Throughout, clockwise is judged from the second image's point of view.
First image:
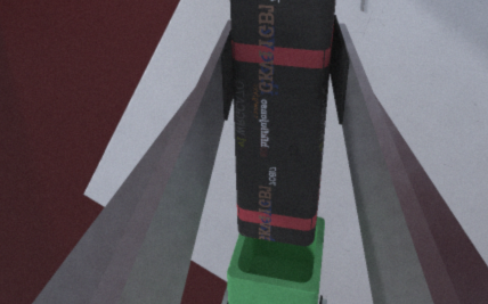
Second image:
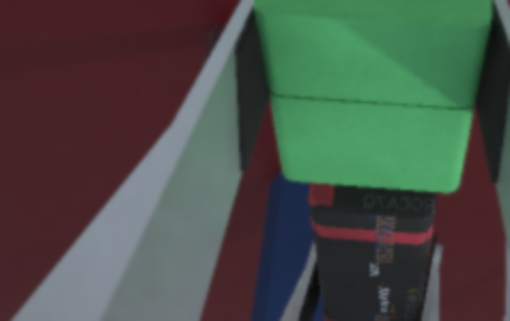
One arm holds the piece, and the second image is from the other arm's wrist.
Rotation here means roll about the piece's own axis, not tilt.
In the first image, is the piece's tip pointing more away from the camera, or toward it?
Away

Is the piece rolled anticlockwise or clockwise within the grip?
Anticlockwise

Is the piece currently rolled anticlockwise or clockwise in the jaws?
Anticlockwise
